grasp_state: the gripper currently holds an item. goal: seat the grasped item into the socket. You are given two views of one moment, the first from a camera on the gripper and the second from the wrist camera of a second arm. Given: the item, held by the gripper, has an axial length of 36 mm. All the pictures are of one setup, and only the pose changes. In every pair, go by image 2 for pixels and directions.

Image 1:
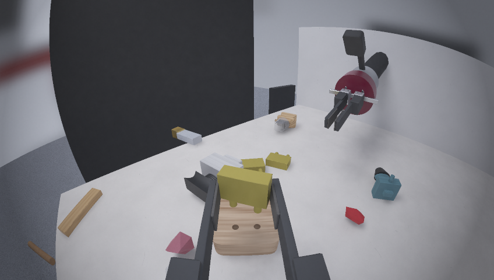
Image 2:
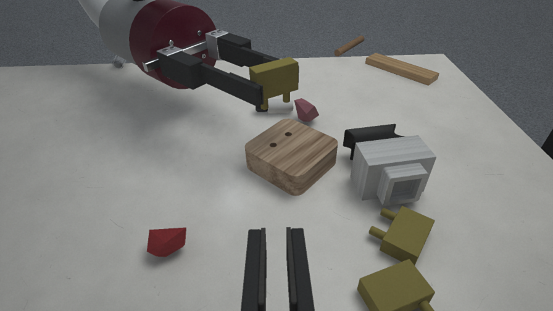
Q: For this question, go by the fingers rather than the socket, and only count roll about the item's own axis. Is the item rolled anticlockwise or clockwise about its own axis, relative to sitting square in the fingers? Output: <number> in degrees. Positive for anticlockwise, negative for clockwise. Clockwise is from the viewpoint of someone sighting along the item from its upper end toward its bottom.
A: -20

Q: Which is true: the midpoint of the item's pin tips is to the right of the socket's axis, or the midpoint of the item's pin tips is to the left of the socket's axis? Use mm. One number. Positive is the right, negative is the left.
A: -3.7

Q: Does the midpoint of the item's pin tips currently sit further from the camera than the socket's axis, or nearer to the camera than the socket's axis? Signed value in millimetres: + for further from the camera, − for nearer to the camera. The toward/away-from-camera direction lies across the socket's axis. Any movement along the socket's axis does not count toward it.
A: 3.9

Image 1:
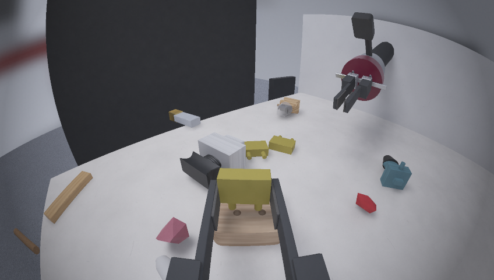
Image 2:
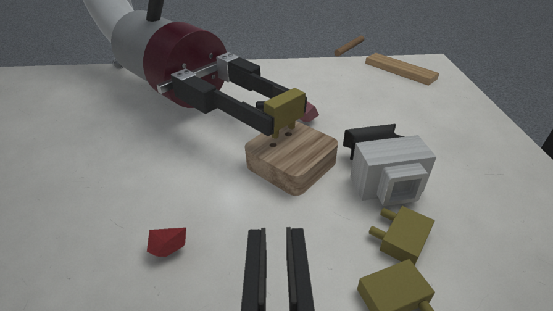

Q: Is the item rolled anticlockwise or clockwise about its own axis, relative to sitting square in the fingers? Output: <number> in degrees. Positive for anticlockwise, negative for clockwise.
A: -4

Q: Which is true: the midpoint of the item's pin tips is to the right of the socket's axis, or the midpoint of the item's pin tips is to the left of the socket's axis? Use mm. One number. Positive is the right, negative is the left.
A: 2.5

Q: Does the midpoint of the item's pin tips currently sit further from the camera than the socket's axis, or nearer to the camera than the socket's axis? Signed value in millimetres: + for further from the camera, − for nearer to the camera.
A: 2.9

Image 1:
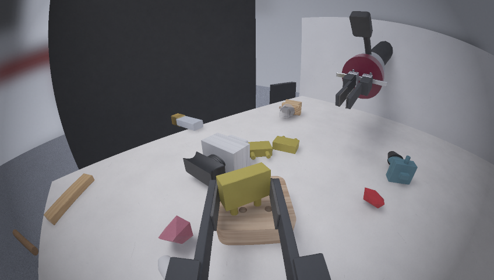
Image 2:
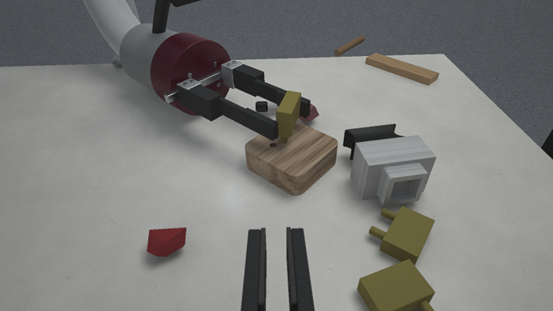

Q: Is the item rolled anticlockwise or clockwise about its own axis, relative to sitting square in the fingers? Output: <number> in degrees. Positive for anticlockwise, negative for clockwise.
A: 25

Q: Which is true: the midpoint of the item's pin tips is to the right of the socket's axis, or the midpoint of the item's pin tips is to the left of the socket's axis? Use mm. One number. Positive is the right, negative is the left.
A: 5.7

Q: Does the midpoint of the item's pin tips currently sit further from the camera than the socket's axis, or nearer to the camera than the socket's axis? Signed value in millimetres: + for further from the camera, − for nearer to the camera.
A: 5.5
